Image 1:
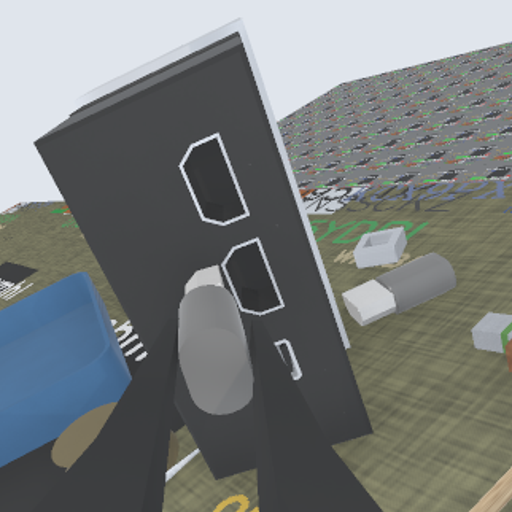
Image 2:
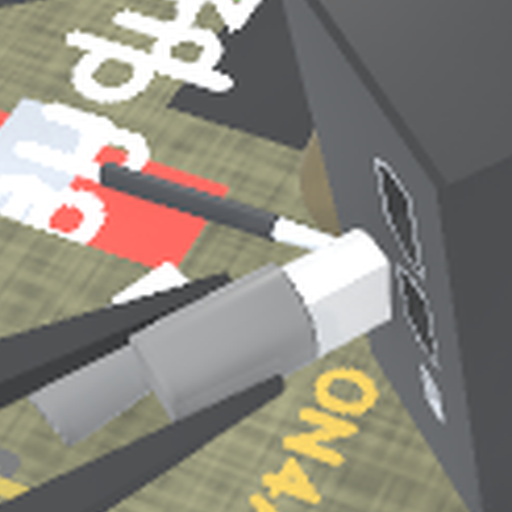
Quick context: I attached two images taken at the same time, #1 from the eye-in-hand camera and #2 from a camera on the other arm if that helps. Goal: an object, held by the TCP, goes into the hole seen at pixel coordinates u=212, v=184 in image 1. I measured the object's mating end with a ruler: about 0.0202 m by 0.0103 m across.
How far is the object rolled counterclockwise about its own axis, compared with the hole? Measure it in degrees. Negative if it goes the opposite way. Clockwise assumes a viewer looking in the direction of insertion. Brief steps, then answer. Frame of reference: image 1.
Across its tip, its midline runs from [192, 307] to [227, 297]
Matched to the hole, that would run from [193, 309] to [226, 295]
So it's rolled about 7° clockwise
Final answer: -7
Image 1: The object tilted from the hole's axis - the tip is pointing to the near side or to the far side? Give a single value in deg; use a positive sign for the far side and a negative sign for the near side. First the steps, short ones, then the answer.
If it were straight, the object would be seen about 25° from end-on
It's seen about 21° from end-on
Its tail end leans 25 - 21 = 4° to the near side, so its tip points to the far side
Final answer: 4
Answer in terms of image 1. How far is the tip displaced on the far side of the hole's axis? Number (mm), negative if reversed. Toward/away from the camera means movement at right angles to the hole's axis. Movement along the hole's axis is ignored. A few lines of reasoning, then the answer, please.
Image 1: tip at [210, 302], hole at [212, 184]
Image 2: tip at [375, 269], hole at [399, 214]
Let g be the gap along the axis, d the offset away from image 1's camera, and s the offset to the right in image 1
s ≈ 0.9 mm
In image 1 it looks 31.8 mm out along the axis: 0.24 g + 0.97 d - 0.01 s = 31.8
In image 2 it looks 8.0 mm out along the axis: 0.98 g + 0.19 d - 0.04 s = 8.0
Solving: g = 1.9 mm, d = 32.3 mm
Final answer: 32.3
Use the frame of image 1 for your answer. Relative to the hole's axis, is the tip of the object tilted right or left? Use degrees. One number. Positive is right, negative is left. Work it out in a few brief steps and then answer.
Tip at [210, 302]
30 mm back along its center line: [214, 347]
If it were straight, that would be at [207, 354]
The difference has a component of 6.6 px right
At about 4.16 px/mm, that's 6.6 / 4.16 = 1.6 mm
Its tail end leans asin(1.6 / 30) = 3° that way, so its tip points left
Final answer: -3
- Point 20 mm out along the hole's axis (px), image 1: [211, 206]
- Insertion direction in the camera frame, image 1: [0.02, -0.53, 0.85]
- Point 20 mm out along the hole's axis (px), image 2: [282, 269]
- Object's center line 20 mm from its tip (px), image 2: [277, 321]
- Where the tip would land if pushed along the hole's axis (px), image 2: [384, 265]
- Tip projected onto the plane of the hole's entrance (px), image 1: [210, 299]
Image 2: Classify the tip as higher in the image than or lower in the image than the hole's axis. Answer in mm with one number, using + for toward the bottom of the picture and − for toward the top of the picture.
6.5
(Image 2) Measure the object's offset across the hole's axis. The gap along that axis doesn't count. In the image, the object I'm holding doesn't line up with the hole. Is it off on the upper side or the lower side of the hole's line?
lower
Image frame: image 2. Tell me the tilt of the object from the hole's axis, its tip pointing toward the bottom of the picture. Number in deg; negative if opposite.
-2
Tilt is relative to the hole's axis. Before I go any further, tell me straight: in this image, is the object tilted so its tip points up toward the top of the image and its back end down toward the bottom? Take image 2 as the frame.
Yes
